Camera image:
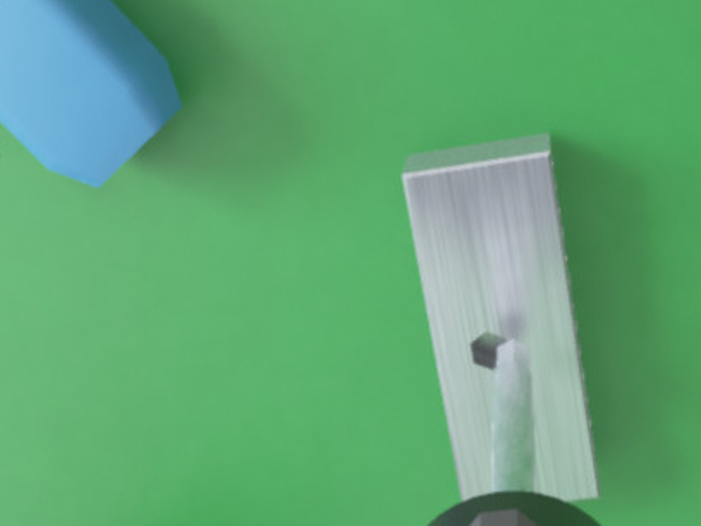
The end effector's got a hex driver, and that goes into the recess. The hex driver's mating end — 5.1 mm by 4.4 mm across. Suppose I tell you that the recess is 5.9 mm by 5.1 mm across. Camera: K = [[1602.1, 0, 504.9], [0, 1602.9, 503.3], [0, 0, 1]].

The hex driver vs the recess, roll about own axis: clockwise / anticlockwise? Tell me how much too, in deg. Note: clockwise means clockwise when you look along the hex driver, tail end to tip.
10° clockwise
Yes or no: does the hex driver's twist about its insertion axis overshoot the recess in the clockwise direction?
Yes
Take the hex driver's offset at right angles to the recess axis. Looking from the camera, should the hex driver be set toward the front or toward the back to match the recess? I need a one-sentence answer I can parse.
It should be set toward the back.
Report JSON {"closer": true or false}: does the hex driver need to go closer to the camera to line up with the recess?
{"closer": false}
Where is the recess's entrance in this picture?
(489, 350)
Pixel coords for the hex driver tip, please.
(513, 355)
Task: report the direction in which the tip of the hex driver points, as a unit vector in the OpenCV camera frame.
[0.00, -0.41, 0.91]
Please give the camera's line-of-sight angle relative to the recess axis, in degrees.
19
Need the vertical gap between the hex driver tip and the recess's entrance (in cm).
0.7
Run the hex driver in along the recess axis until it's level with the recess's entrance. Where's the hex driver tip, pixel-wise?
(513, 340)
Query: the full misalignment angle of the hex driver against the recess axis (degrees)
0
